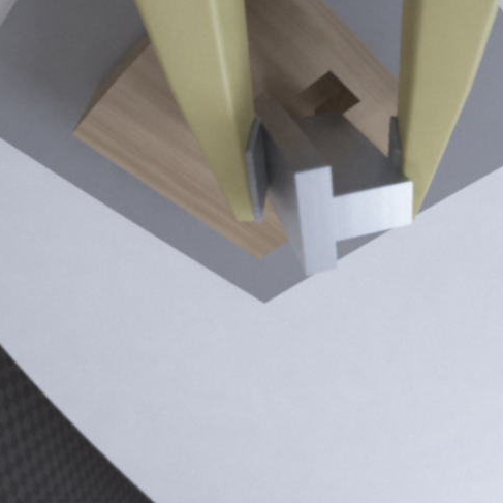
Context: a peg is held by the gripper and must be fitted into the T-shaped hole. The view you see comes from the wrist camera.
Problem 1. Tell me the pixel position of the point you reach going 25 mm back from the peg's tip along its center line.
x=323, y=168

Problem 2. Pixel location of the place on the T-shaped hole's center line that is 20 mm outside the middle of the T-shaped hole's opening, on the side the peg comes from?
x=308, y=152

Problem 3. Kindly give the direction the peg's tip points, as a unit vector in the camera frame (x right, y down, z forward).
[-0.34, -0.61, 0.71]

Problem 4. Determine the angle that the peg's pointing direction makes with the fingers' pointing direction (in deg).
81 degrees

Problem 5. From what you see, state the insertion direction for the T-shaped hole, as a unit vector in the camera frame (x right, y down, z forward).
[-0.05, -0.81, 0.58]

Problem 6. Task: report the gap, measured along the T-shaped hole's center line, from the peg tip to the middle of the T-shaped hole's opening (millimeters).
8.2 mm

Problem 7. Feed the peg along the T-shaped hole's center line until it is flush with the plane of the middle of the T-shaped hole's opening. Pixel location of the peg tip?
x=298, y=119

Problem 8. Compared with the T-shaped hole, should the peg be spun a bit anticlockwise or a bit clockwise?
anticlockwise

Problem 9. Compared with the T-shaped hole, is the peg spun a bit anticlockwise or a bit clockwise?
clockwise

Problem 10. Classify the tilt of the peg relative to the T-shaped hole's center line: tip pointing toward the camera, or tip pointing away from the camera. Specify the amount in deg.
away, 15 degrees

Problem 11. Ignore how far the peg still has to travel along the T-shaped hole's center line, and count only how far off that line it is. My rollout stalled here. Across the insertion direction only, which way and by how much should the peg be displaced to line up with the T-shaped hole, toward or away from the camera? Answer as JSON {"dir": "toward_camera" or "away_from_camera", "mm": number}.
{"dir": "toward_camera", "mm": 2.6}

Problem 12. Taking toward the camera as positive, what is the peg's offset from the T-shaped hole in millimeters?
-2.6 mm

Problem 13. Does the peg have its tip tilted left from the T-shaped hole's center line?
yes

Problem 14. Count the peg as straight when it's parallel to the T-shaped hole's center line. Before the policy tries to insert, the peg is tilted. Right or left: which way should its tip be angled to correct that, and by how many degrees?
Right, 16 degrees
